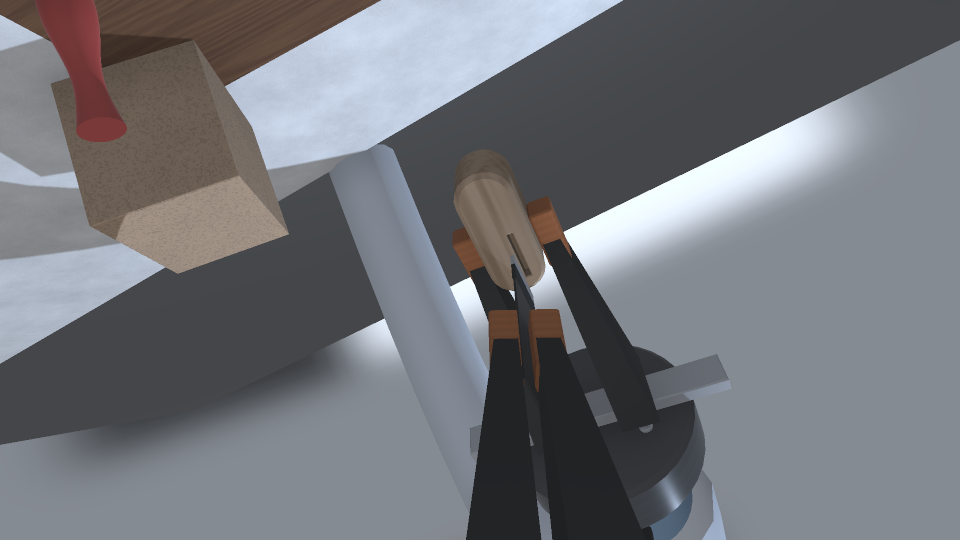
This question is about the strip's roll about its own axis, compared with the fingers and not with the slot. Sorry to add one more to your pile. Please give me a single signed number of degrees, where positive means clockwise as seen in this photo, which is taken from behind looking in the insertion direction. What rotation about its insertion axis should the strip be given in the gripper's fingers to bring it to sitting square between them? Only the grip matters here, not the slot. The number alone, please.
22
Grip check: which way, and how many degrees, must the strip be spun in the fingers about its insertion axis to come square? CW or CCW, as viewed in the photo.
CW 22°
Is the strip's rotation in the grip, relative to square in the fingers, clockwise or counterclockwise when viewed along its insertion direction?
Counterclockwise
